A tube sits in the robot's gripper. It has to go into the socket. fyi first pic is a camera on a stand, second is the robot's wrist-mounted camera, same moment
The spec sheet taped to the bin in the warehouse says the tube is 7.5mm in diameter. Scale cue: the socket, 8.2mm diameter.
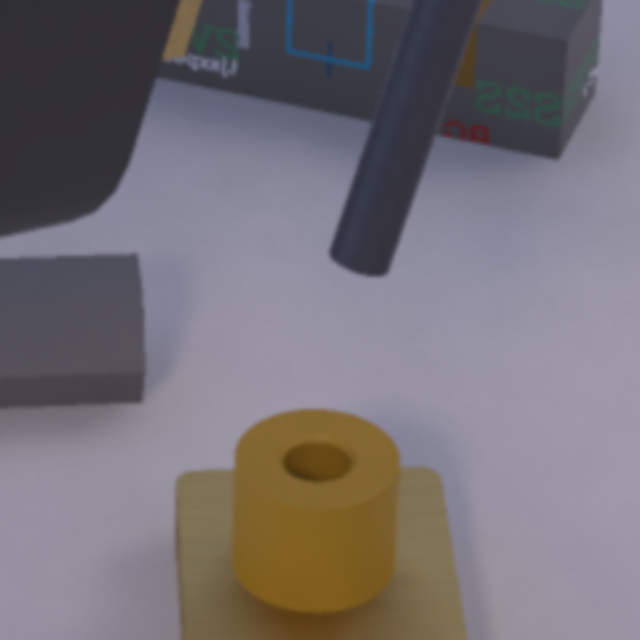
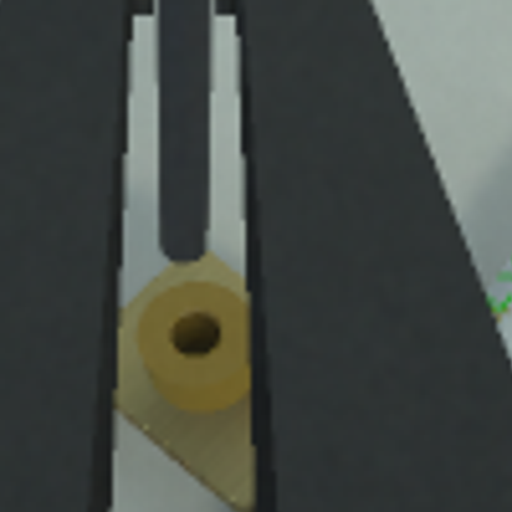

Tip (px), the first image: [359, 261]
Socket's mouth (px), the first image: [317, 458]
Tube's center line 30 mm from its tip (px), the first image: [437, 30]
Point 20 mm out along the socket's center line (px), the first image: [322, 319]
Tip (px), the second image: [184, 245]
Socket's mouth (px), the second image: [195, 333]
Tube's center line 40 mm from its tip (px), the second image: [184, 58]
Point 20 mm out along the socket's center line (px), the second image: [184, 290]
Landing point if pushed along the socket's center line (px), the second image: [198, 304]
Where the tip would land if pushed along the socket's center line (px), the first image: [351, 440]
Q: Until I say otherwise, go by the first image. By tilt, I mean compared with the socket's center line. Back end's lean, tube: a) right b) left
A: a
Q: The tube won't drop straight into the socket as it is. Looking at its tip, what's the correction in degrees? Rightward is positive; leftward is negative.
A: +14.9°
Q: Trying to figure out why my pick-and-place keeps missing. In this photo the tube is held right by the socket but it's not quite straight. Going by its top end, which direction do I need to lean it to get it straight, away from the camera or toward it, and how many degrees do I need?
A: Toward the camera, 9.5°
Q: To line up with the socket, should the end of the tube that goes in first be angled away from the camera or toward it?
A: away
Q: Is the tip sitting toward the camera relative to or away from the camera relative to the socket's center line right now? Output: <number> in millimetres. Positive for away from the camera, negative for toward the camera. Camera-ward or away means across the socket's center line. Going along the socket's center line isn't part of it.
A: +4
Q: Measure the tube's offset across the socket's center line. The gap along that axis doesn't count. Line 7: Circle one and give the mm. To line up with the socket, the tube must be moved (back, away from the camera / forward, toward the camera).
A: Forward, toward the camera, 4 mm
